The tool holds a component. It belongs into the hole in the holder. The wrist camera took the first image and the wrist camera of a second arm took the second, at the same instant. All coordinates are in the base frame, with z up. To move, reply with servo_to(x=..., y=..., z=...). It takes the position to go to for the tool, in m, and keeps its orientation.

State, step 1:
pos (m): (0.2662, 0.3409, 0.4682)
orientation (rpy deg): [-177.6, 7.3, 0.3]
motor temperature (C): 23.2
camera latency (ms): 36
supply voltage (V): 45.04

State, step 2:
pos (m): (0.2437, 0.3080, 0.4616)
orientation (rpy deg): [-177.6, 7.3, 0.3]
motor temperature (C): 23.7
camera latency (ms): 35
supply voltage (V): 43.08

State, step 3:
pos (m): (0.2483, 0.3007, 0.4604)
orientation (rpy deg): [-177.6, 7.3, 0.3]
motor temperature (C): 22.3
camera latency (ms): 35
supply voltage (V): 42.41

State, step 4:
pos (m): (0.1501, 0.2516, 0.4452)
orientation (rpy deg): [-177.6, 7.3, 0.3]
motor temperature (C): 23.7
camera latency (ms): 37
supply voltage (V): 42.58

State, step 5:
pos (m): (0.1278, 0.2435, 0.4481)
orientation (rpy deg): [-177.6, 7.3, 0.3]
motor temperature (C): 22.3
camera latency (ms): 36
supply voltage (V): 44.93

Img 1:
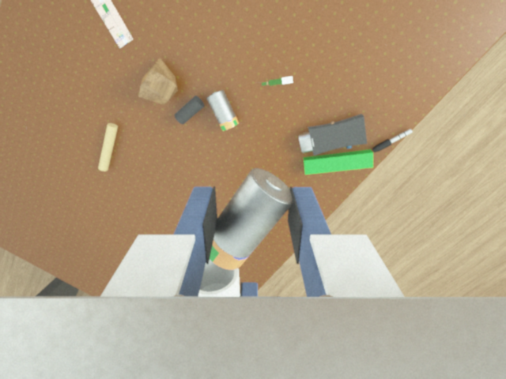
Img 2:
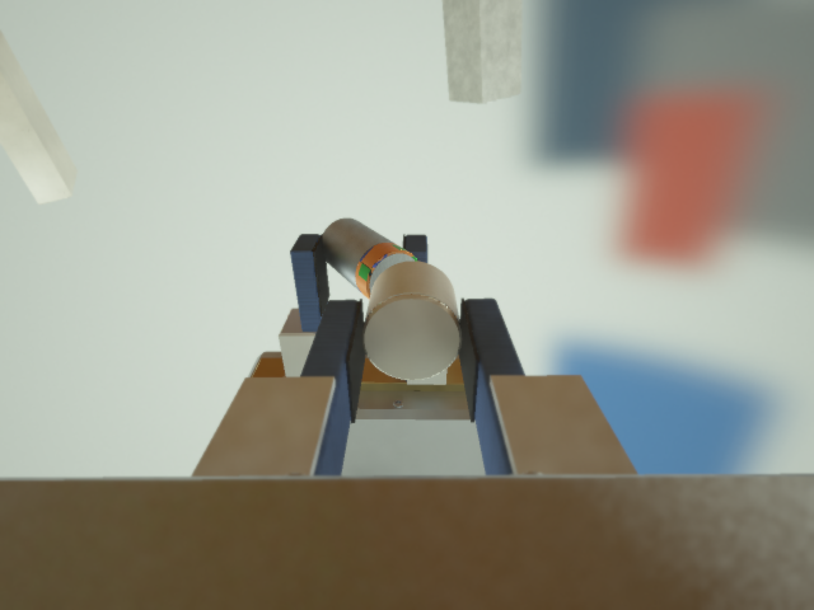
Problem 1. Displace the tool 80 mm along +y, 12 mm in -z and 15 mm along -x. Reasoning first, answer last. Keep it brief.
Now at (0.1278, 0.2435, 0.4481)
Move by (-0.0150, 0.0800, -0.0120)
x: 0.1278 - 0.0150 = 0.1128
y: 0.2435 + 0.0800 = 0.3235
z: 0.4481 - 0.0120 = 0.4361
Answer: servo_to(x=0.1128, y=0.3235, z=0.4361)

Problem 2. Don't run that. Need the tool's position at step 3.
(0.2483, 0.3007, 0.4604)
